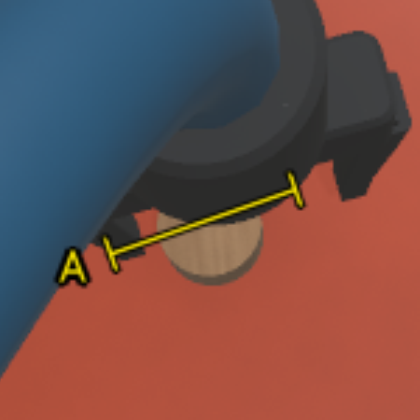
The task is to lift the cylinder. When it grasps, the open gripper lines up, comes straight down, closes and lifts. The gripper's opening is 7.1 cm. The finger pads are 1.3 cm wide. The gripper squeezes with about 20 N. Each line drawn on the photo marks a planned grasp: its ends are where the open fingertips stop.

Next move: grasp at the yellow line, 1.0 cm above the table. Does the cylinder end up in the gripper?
Yes
